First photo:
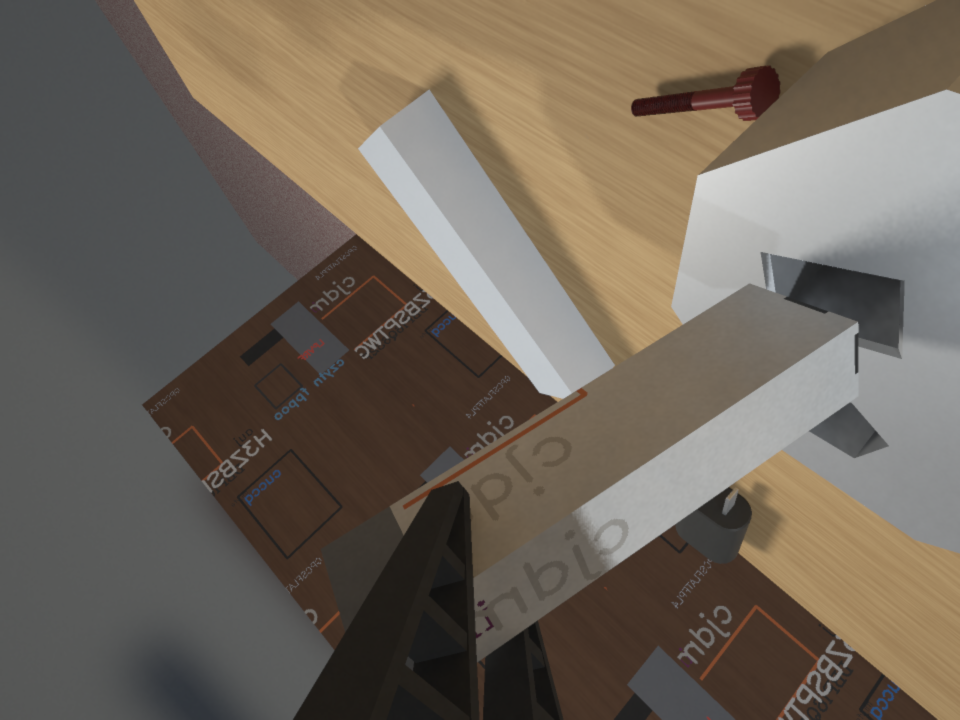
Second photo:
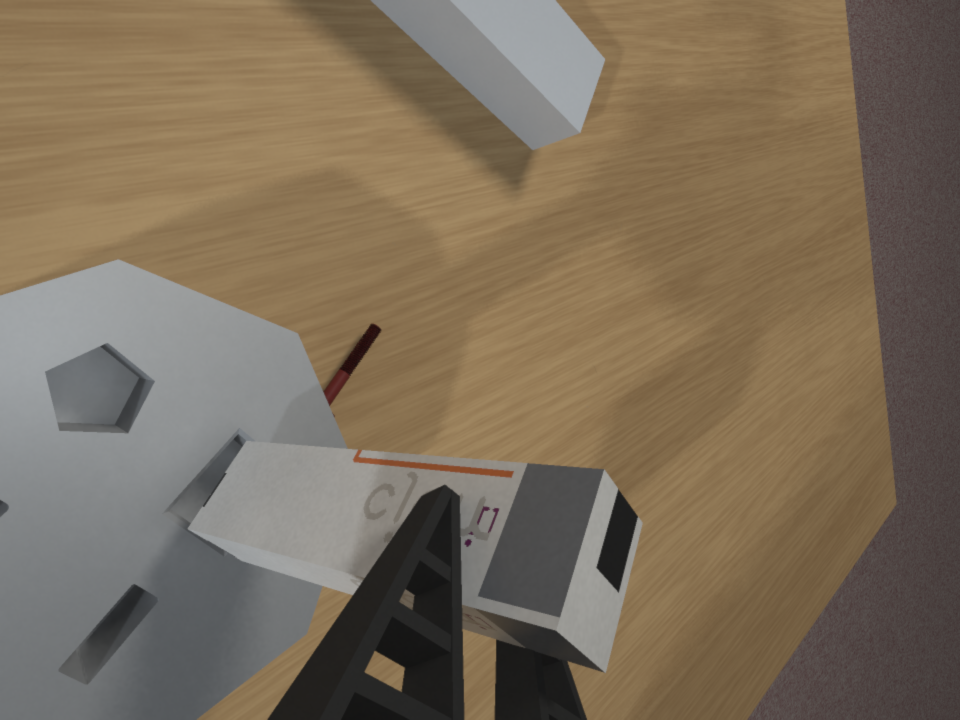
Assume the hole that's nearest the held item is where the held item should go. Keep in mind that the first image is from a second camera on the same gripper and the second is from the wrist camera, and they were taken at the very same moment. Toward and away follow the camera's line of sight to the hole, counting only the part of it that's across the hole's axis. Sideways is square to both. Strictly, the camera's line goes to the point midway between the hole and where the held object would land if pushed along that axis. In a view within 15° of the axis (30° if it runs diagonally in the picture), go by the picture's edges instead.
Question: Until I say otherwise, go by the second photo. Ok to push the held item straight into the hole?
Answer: No. Swing the held item's rear end 10 degrees toward the bottom of the picture and 8 degrees to the near side, pivoting on its tip. Roll it 4 degrees clockwise, as seen from its rear end. Then guide it straight in.

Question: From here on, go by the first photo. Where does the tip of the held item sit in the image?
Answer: [801, 337]

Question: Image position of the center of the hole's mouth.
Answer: [828, 303]

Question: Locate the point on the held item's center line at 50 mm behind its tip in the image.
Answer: [530, 515]

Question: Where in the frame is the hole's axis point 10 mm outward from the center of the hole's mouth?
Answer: [792, 345]

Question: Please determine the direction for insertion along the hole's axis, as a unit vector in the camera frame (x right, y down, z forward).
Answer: [0.70, -0.66, 0.26]

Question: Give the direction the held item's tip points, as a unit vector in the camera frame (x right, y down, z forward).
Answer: [0.85, -0.50, 0.19]

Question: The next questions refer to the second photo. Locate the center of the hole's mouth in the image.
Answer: [232, 491]

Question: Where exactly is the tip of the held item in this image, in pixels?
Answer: [244, 500]

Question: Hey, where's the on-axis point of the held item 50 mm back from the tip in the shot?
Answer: [434, 537]

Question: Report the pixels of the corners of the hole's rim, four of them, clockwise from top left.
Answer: [239, 434], [287, 473], [224, 550], [169, 512]

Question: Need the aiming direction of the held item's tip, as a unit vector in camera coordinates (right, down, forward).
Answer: [-0.79, 0.04, 0.62]

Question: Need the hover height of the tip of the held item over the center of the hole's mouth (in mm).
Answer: 8 mm

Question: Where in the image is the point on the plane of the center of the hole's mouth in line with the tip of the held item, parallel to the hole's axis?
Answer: [231, 492]

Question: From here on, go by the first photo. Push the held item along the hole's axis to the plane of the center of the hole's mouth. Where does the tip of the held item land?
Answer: [830, 304]

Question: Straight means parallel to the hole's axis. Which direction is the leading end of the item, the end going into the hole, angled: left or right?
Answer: right

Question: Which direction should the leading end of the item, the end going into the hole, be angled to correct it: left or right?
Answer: left
